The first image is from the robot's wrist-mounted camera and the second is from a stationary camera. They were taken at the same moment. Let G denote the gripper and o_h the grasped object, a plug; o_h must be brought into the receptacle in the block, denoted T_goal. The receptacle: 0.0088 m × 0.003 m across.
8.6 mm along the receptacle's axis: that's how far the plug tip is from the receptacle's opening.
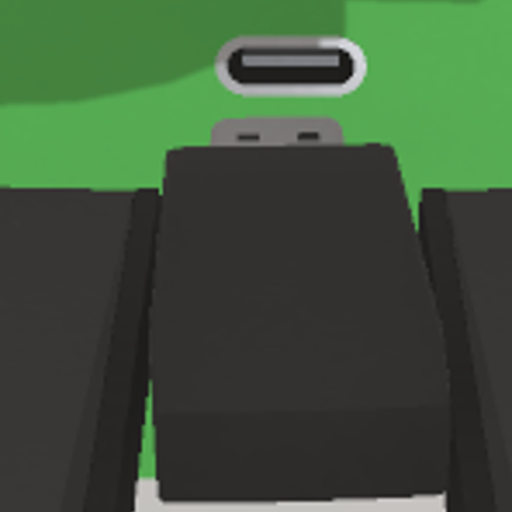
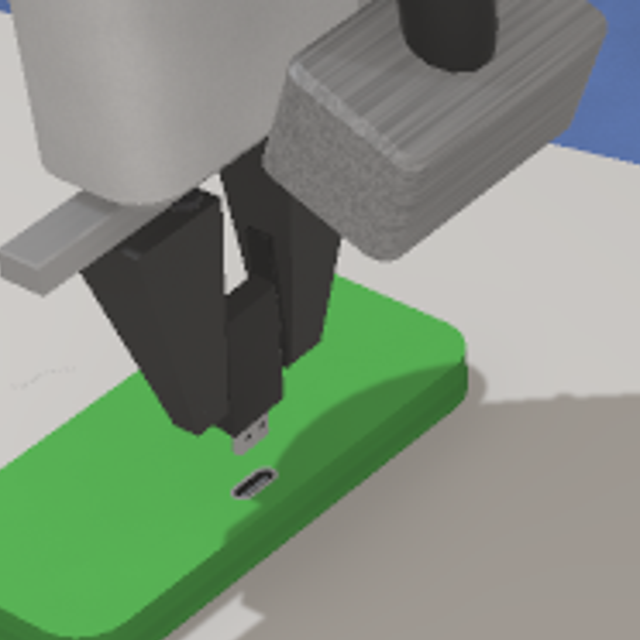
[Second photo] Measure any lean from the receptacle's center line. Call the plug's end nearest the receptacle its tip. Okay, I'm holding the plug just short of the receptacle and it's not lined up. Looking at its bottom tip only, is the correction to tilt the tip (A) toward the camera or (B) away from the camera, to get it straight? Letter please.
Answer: A
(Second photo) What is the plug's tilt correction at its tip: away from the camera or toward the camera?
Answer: The tip needs 7.3° toward the camera.
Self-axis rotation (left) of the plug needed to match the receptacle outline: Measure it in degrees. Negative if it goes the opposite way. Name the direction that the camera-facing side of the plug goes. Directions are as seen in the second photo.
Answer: -0.9
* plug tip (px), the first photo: (276, 133)
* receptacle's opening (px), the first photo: (290, 66)
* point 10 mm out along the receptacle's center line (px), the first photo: (284, 140)
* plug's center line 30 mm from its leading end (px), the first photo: (299, 416)
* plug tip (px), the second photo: (251, 441)
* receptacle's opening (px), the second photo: (254, 483)
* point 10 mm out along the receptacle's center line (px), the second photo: (249, 437)
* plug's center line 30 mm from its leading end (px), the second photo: (241, 312)
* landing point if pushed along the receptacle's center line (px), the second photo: (254, 481)
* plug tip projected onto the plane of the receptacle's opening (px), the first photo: (282, 70)
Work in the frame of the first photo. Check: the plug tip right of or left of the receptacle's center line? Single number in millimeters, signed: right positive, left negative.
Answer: -0.5
